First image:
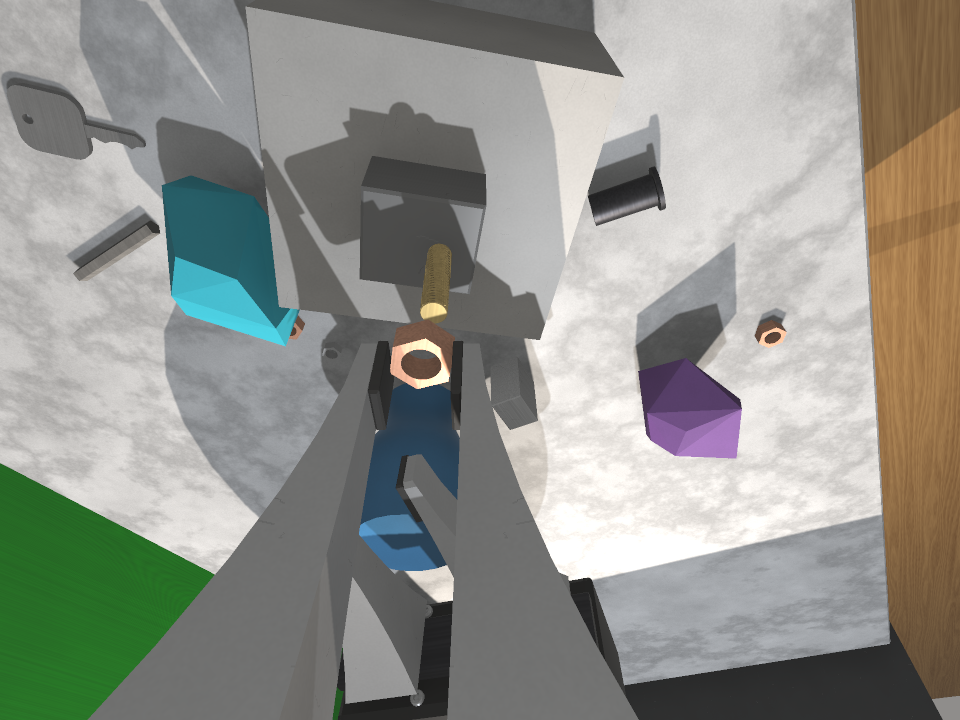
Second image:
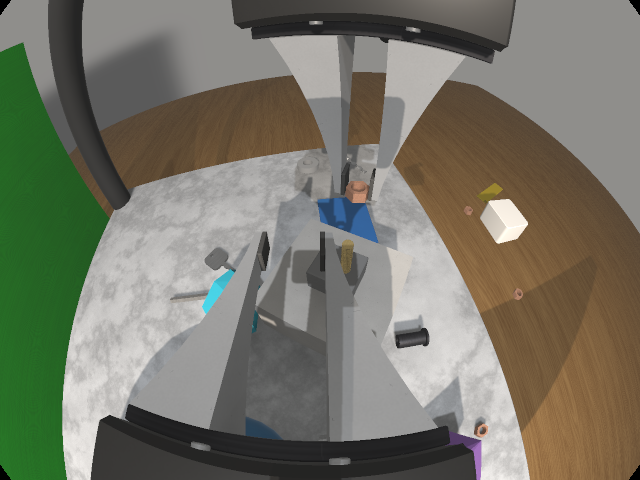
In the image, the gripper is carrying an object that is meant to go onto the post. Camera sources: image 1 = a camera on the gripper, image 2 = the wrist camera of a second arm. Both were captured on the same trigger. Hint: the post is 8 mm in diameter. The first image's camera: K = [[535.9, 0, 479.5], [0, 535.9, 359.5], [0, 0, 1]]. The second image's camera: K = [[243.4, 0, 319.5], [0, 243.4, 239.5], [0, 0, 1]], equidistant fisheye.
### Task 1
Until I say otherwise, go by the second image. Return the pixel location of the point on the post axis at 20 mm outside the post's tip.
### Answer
(350,223)
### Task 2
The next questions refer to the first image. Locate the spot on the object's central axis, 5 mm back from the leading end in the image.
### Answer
(421,359)
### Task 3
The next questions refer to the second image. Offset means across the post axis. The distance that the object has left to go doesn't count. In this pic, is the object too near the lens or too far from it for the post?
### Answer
Too far
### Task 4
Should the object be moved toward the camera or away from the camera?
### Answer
toward the camera
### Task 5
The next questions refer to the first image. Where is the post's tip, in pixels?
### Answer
(433,313)
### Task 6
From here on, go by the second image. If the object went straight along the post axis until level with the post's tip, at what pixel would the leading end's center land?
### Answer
(353,228)
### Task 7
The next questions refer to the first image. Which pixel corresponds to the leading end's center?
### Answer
(423,344)
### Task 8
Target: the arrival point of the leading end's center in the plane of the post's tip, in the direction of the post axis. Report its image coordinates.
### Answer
(432,270)
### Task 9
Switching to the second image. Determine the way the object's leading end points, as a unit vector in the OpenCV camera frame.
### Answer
[0.02, 0.65, 0.76]
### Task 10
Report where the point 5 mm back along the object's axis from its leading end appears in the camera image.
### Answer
(358,189)
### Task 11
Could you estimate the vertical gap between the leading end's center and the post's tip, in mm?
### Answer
29.2 mm
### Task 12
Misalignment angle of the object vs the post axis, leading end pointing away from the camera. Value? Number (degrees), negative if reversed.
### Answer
-2
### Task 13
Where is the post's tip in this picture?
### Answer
(348,243)
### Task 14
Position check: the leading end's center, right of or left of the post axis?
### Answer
right
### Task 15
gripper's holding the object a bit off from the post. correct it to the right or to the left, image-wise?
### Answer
to the left
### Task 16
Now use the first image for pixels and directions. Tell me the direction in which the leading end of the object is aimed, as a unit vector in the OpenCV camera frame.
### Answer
[0.00, -0.66, 0.75]
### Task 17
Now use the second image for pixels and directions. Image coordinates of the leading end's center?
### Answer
(357,196)
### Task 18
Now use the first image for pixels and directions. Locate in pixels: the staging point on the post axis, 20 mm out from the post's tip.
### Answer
(428,362)
